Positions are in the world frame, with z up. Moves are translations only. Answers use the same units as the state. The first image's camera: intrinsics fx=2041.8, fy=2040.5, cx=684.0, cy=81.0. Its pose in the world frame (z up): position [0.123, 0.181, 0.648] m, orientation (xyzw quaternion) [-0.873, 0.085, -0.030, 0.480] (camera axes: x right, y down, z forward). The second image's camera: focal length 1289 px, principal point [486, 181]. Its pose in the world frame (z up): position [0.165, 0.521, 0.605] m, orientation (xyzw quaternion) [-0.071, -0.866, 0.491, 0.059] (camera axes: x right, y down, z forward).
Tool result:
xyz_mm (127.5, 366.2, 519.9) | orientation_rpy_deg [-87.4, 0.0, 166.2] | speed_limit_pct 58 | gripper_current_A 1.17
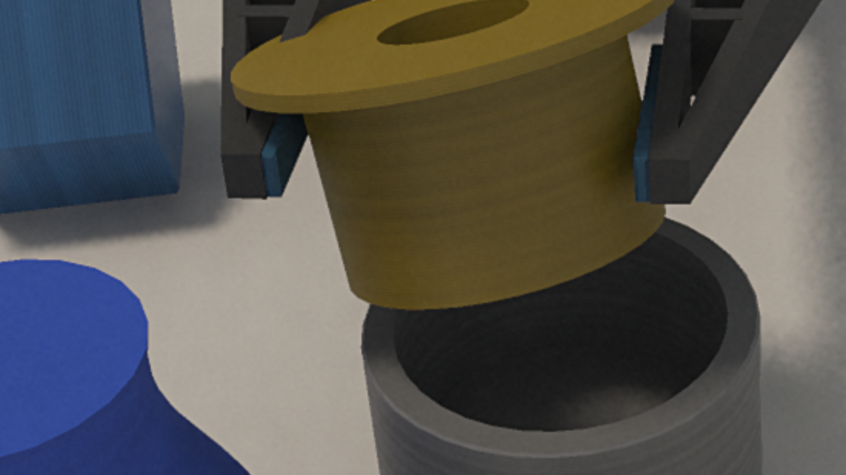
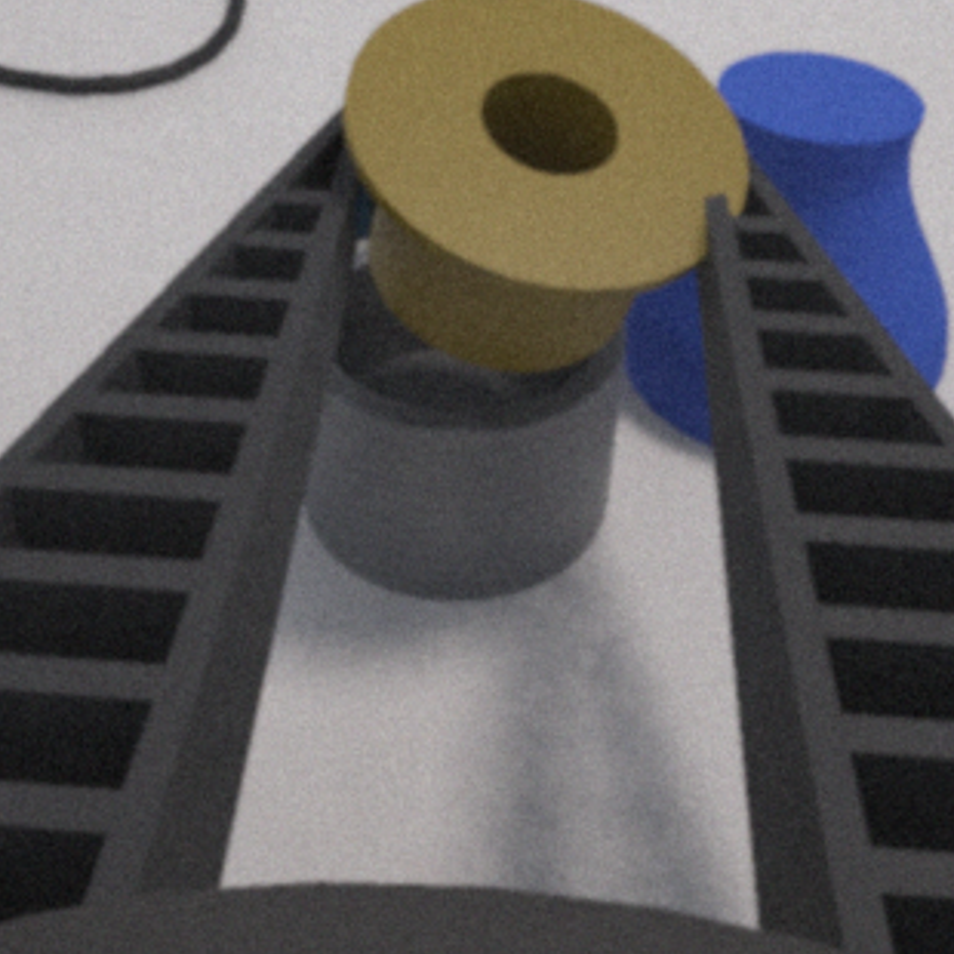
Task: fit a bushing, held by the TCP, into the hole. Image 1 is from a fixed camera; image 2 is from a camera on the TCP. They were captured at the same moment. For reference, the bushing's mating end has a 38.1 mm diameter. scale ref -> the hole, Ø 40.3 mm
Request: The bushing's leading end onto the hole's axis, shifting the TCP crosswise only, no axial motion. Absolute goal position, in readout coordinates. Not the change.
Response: (132.9, 365.0, 519.9)

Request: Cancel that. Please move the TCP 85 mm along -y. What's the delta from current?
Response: (0.0, -85.0, 0.0)
